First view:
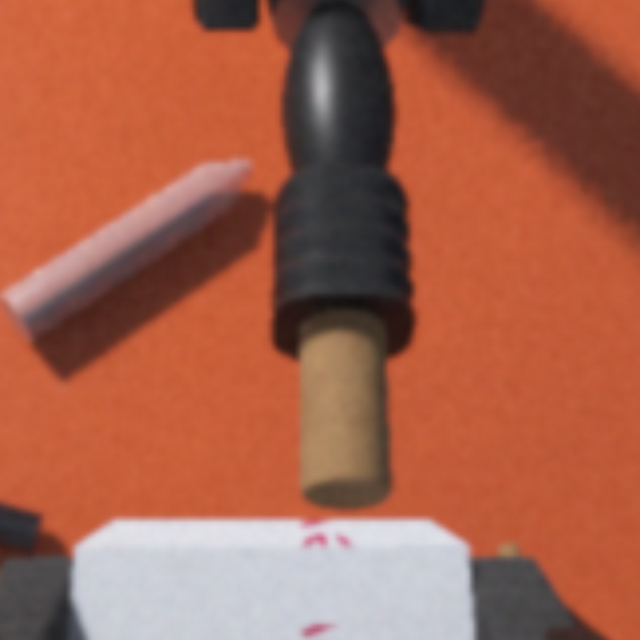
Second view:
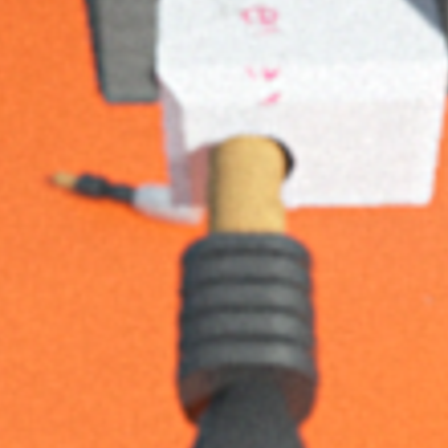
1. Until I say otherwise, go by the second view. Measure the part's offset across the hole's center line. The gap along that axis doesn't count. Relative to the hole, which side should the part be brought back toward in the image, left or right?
Right
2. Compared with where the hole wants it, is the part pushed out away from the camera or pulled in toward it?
Pulled in
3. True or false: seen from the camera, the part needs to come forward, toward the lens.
False
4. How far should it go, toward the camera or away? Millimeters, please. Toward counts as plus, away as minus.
-3 mm
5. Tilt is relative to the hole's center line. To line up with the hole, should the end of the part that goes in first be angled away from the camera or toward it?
away
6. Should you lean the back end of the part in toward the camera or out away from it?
toward
